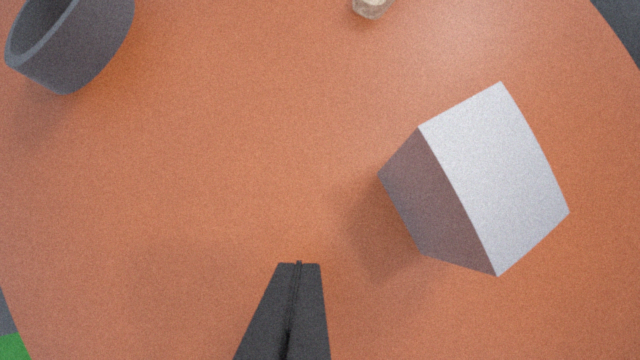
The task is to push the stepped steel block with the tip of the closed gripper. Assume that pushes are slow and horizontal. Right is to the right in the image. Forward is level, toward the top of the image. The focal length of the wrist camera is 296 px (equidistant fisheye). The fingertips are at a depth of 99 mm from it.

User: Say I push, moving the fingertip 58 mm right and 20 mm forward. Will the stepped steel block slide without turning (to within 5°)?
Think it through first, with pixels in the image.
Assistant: The push goes from (300, 278) to (459, 219).
In the image, it goes mostly right.
The center of mass is at (466, 179).
The push's line passes below the center of mass.
Pushing right, below the center of mass, turns it counterclockwise.
Answer: No.

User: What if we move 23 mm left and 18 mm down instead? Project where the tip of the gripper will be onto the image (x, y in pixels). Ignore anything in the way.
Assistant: (249, 268)

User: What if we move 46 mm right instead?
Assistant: (427, 274)
